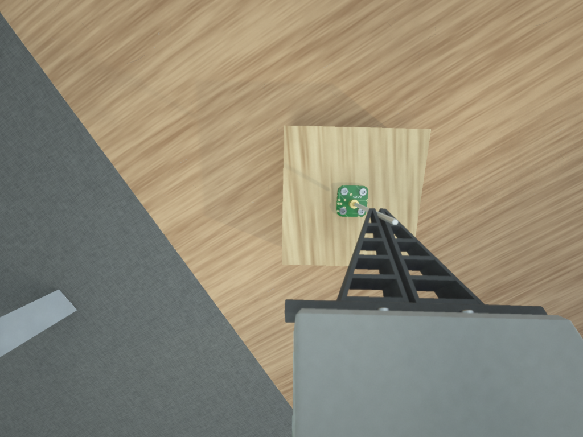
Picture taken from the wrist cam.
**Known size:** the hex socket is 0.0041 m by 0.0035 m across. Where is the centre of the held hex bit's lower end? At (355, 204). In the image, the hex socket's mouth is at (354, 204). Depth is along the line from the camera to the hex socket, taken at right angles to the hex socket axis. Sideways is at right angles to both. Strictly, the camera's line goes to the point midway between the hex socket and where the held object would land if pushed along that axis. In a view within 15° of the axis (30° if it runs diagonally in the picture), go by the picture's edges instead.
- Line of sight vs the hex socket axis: 18 degrees
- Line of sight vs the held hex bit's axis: 18 degrees
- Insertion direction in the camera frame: [0.01, -0.20, 0.98]
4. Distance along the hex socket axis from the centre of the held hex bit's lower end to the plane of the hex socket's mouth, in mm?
Unclear at this size: about 0 to 15 mm. A closer look would help.
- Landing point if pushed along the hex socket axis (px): (354, 203)
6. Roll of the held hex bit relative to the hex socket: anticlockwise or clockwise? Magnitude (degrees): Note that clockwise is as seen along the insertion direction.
Hard to tell from this view: somewhere between 14 degrees clockwise and 49 degrees anticlockwise. I'd look again from closer, or from another side.
